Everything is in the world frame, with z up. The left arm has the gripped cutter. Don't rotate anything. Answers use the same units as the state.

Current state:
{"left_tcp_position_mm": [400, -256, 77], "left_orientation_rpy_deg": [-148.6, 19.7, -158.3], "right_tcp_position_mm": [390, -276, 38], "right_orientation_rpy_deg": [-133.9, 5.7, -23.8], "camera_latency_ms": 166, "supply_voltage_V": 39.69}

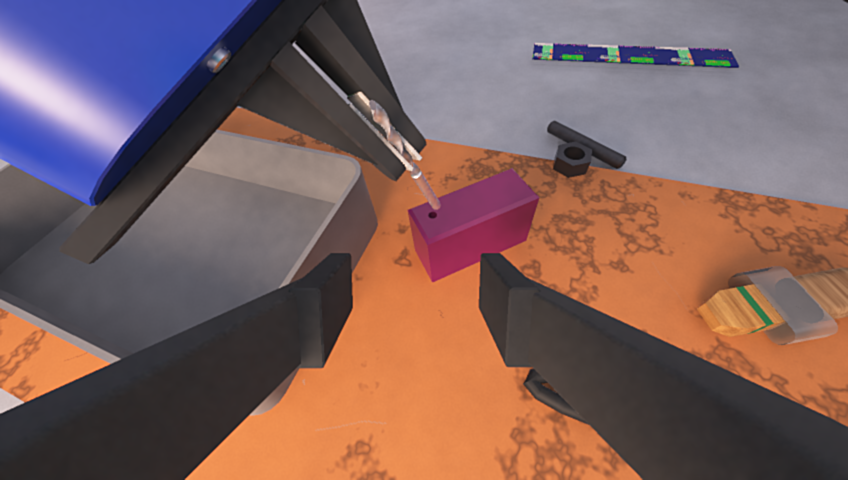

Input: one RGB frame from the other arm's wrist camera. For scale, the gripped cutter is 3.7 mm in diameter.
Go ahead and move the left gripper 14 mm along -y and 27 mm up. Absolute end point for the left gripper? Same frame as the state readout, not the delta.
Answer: [400, -270, 104]
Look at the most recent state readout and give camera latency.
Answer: 166 ms
